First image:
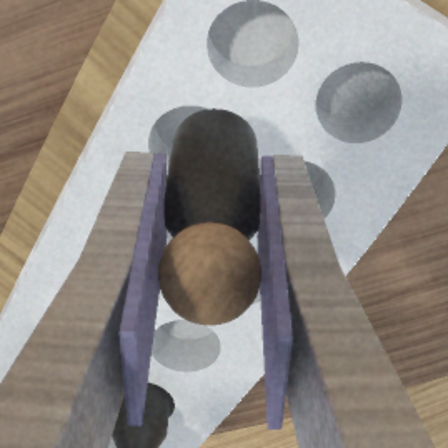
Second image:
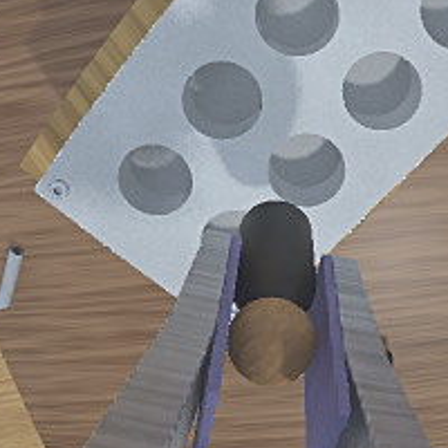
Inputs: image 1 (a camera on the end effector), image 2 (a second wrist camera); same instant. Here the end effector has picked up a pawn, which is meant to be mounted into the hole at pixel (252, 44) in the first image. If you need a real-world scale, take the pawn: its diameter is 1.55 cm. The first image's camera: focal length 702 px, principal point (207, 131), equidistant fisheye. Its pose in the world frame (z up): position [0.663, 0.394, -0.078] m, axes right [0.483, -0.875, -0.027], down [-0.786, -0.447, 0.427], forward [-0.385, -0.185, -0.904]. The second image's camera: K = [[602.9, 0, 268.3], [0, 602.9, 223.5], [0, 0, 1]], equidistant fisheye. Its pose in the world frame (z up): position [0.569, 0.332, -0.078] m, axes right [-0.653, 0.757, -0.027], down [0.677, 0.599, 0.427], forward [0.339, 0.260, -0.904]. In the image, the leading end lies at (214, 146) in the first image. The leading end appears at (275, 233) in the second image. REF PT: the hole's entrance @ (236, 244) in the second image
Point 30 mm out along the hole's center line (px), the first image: (259, 104)
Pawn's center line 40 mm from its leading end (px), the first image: (209, 281)
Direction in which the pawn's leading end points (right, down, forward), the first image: [0.03, -0.43, 0.90]
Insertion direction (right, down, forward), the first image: [0.03, -0.43, 0.90]
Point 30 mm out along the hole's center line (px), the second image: (226, 311)
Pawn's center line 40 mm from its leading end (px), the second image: (271, 348)
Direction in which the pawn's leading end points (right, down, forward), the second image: [0.03, -0.43, 0.90]
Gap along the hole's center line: 17.8 mm
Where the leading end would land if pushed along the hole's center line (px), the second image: (276, 200)
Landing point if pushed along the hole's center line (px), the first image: (216, 107)
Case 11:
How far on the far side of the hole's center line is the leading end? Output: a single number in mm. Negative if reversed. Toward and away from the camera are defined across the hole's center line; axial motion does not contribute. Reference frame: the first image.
+13.4
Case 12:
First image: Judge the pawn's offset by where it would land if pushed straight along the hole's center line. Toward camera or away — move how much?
13.4 mm toward the camera.
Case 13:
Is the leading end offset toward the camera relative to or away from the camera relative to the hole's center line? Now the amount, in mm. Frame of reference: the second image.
Toward, 12.8 mm
